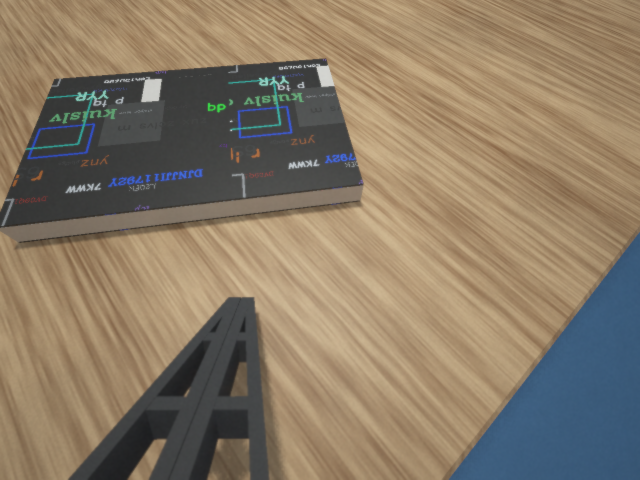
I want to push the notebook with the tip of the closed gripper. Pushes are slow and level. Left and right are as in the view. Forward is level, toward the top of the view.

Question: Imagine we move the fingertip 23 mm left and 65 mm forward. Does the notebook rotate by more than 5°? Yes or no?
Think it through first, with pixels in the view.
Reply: The push goes from [242, 305] to [208, 165].
In the view, it goes mostly up.
The center of mass is at [197, 136].
The push's line passes through the center of mass.
Pushing up, through the center of mass, slides it with almost no turn.
Answer: No
